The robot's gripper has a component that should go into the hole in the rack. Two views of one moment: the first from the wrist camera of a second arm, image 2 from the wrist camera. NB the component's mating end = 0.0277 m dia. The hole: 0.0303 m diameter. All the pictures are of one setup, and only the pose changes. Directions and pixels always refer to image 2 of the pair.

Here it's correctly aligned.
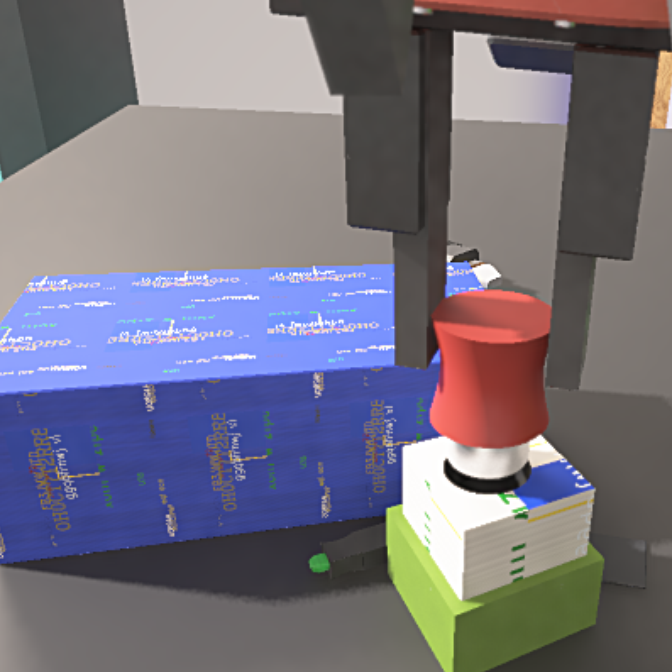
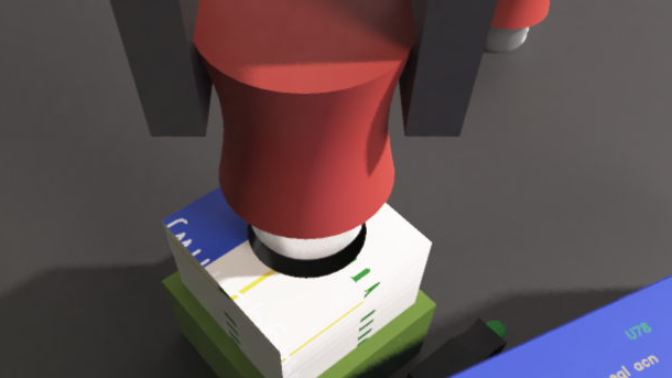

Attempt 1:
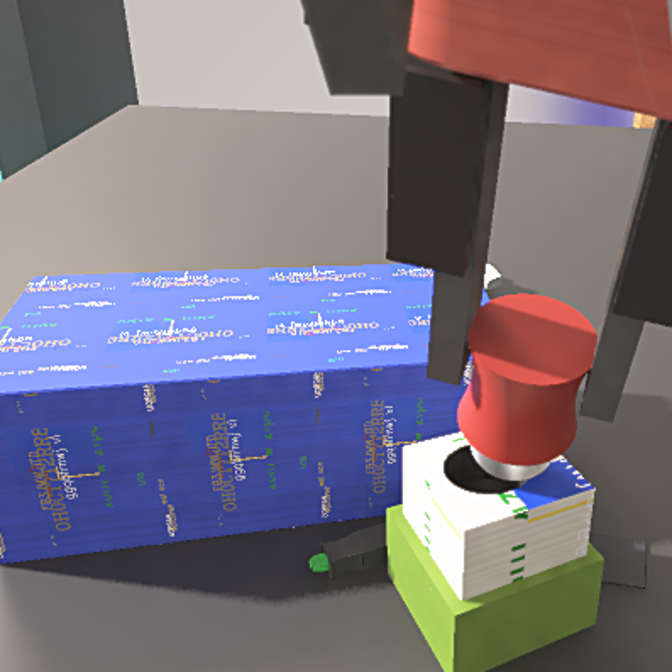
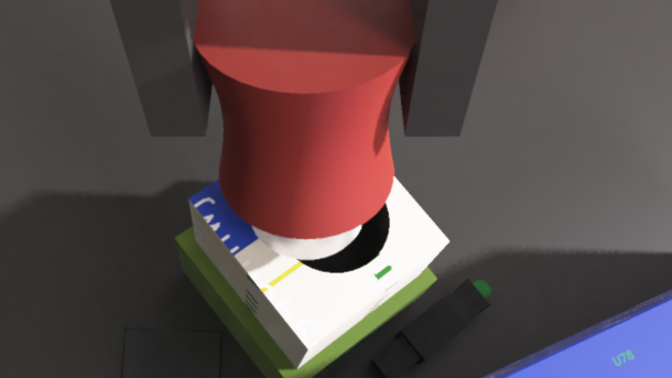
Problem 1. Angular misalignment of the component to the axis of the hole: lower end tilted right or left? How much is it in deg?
11 deg right
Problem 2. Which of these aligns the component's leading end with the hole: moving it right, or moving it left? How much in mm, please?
6.4 mm right
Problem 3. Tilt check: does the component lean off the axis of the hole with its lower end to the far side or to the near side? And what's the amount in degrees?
13 deg to the near side
